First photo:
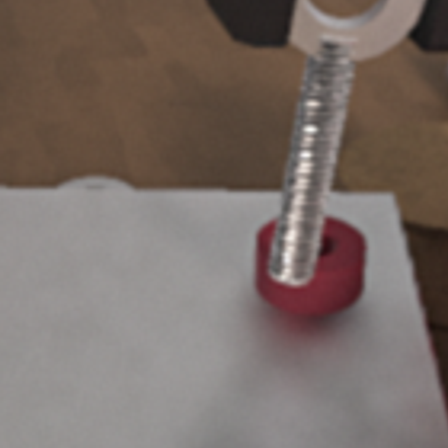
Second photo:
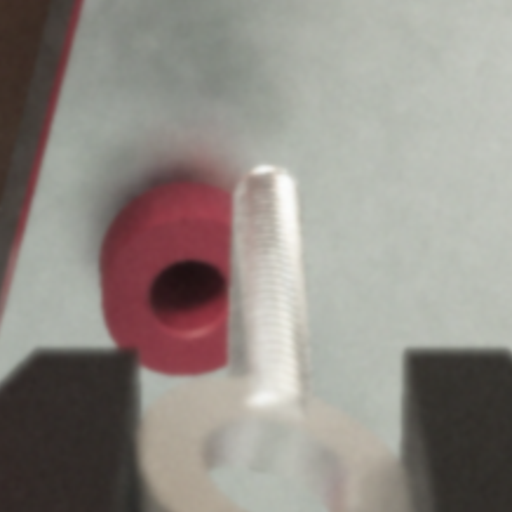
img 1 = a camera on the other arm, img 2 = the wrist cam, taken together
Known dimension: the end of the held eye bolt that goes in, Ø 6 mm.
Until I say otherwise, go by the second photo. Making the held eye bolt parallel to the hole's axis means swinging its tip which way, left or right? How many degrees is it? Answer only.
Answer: Left, 7°
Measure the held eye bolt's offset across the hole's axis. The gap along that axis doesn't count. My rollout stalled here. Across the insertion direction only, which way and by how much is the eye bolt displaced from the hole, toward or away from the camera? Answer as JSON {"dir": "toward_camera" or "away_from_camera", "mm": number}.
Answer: {"dir": "toward_camera", "mm": 9}
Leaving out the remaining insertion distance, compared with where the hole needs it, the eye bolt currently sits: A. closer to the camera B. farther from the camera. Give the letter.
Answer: A
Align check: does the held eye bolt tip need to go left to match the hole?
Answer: Yes
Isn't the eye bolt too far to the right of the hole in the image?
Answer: Yes
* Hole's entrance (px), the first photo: (311,241)
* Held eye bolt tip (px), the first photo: (290,273)
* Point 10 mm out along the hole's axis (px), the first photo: (314,180)
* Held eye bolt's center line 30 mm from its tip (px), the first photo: (331,60)
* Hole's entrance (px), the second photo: (189,298)
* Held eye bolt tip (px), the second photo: (267,196)
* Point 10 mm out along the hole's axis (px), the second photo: (199,360)
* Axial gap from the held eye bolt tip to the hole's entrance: 0.3 cm
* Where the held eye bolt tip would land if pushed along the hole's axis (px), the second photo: (263,181)
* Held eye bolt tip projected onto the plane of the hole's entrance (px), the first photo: (289,290)
